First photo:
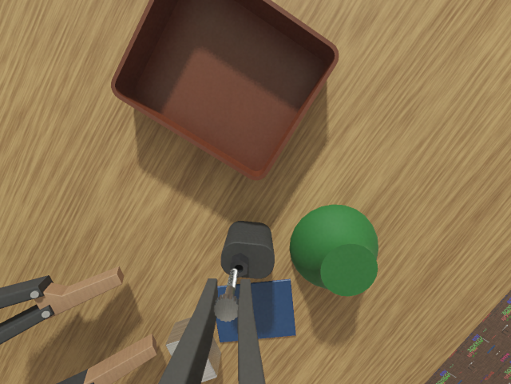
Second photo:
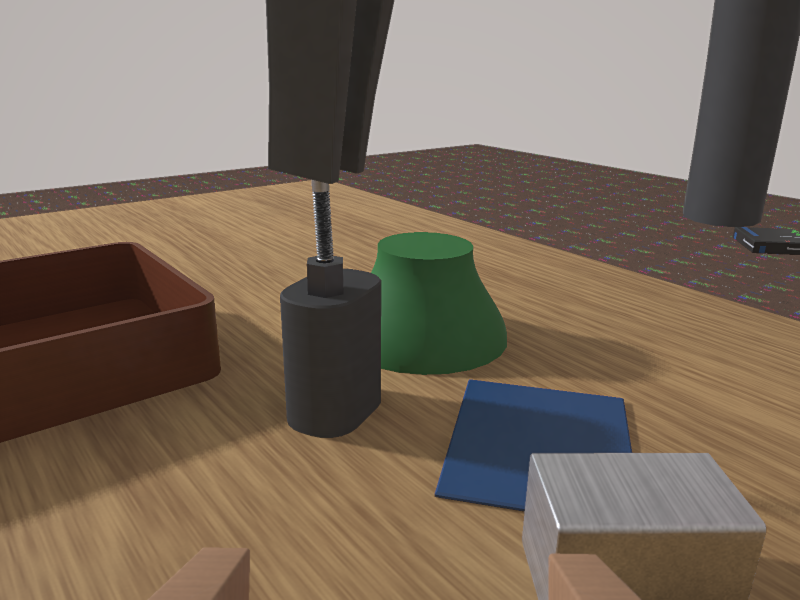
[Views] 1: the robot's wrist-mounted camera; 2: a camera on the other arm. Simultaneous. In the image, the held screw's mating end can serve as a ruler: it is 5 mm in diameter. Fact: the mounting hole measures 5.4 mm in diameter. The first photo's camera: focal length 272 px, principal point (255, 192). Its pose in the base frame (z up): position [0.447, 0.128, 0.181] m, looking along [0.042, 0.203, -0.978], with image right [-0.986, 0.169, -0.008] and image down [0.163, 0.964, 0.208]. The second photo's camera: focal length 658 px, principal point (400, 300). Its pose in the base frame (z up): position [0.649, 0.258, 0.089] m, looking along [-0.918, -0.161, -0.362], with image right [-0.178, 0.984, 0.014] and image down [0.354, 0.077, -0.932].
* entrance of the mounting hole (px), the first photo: (238, 268)
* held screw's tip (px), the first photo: (234, 272)
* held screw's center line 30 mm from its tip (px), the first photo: (228, 300)
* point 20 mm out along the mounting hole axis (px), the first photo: (236, 286)
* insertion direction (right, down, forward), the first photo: [0.01, -0.21, 0.98]
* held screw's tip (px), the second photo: (325, 258)
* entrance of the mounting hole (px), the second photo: (325, 260)
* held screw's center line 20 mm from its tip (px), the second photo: (320, 189)
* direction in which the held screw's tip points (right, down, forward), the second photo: [0.03, 0.93, 0.36]
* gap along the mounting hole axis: 1.6 mm
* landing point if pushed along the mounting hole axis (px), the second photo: (325, 263)
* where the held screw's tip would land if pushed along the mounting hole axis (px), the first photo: (234, 270)

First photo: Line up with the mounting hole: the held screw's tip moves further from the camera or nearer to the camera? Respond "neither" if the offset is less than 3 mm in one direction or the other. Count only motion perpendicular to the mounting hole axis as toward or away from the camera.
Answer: neither

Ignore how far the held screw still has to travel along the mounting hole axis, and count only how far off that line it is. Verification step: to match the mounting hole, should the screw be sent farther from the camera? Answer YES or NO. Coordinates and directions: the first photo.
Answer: NO

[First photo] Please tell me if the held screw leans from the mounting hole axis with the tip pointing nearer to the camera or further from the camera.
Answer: further

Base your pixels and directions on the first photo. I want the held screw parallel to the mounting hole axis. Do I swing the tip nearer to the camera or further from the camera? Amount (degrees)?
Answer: nearer, 2 deg

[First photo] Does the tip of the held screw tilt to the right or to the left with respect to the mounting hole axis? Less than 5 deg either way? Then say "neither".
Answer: neither
